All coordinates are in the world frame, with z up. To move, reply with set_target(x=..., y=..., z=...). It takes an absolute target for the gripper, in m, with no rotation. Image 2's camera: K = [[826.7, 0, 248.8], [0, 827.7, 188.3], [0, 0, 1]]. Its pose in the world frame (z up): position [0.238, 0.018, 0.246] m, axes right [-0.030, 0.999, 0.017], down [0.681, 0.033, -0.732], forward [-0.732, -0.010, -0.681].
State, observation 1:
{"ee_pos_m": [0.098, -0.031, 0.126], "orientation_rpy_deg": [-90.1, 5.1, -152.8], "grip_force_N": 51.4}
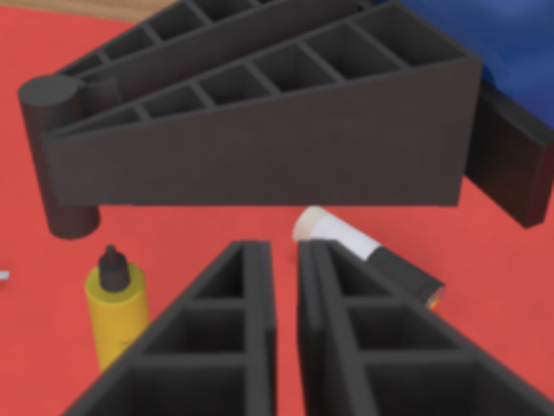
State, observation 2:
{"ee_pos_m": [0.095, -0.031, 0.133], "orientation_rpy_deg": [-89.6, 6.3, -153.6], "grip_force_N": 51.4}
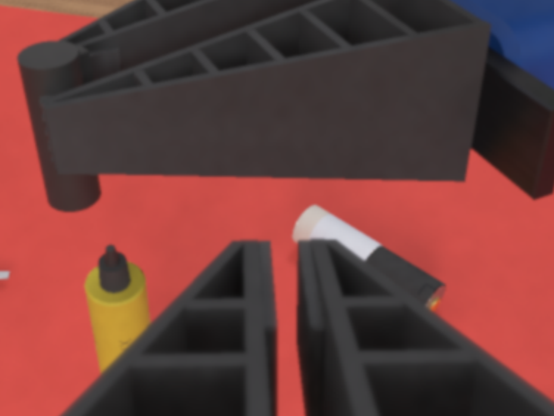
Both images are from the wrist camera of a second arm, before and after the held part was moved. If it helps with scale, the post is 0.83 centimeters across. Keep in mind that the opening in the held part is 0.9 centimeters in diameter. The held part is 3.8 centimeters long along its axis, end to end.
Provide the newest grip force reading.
51.4 N
